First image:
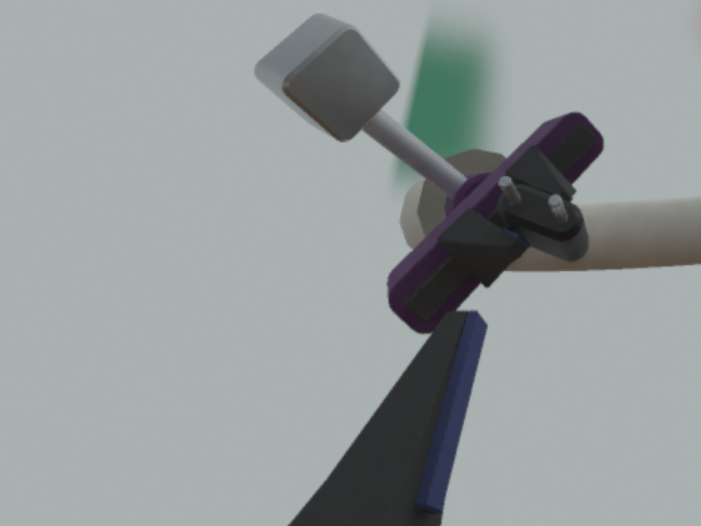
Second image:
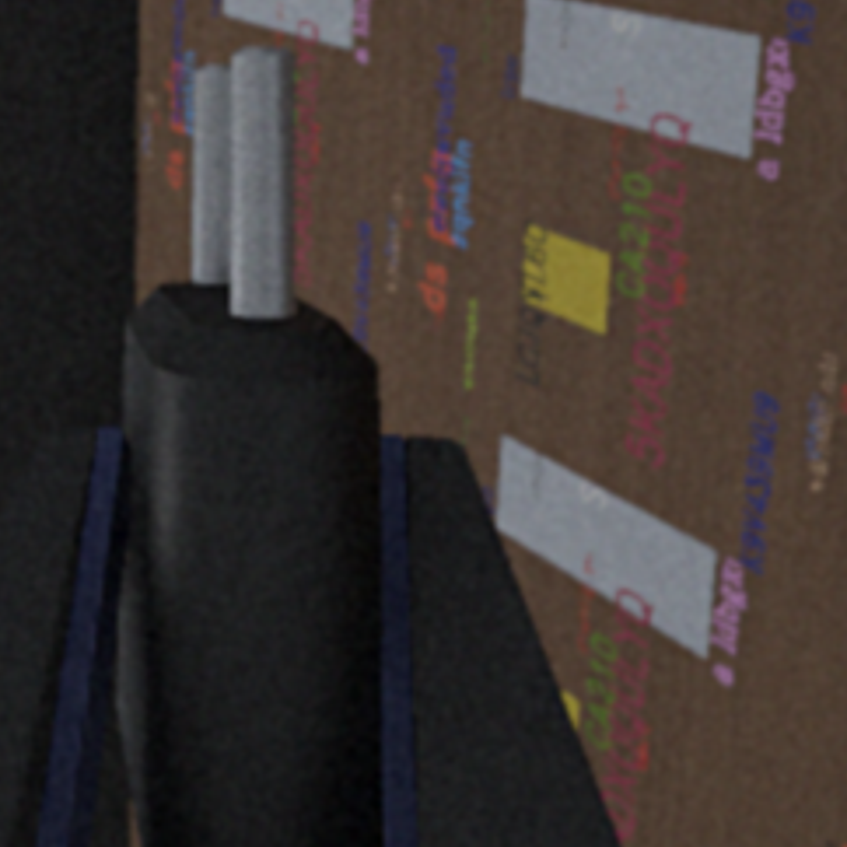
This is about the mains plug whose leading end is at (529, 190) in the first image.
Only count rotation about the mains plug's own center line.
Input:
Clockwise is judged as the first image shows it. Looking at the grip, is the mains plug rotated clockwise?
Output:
no

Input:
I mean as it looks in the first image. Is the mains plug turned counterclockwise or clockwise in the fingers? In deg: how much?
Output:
counterclockwise, 18°

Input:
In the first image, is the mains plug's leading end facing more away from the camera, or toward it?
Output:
toward
